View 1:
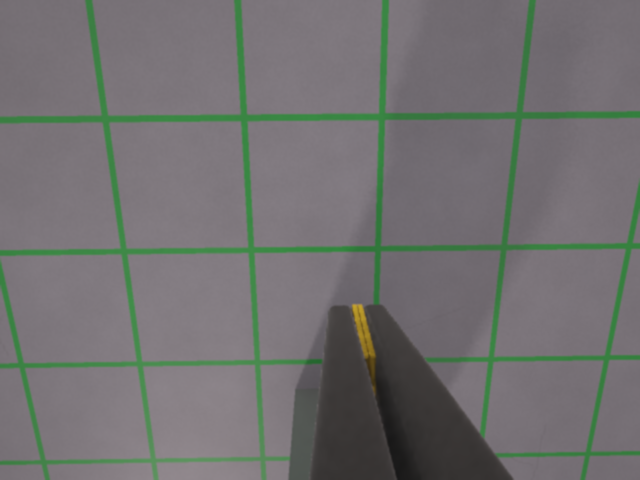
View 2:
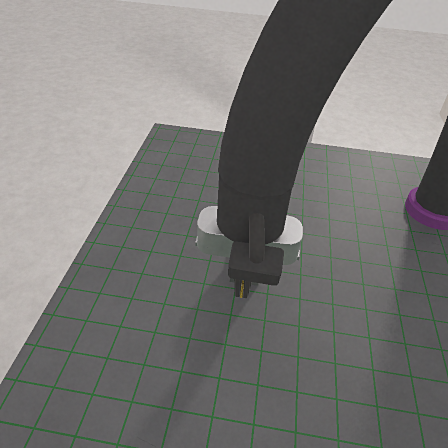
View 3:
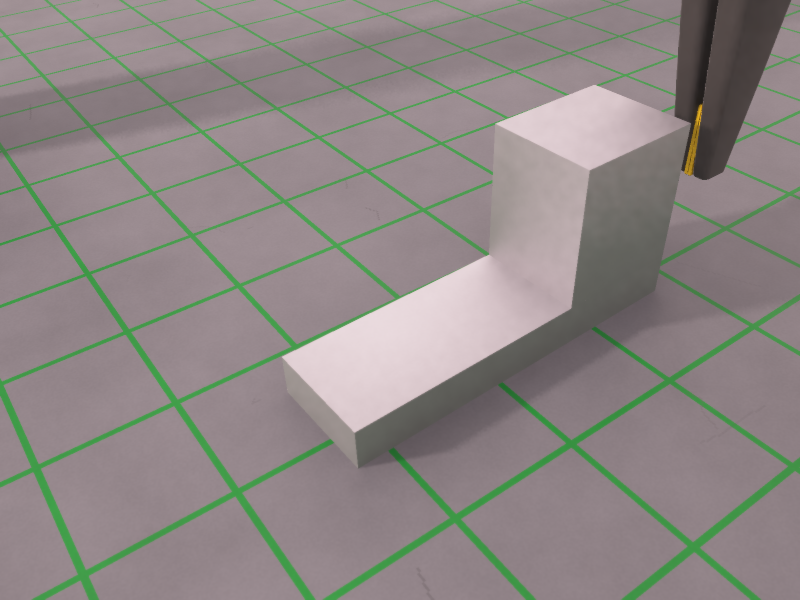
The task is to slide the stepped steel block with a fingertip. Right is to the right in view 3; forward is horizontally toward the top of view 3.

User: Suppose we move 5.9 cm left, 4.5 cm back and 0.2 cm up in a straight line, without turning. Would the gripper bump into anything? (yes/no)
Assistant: yes
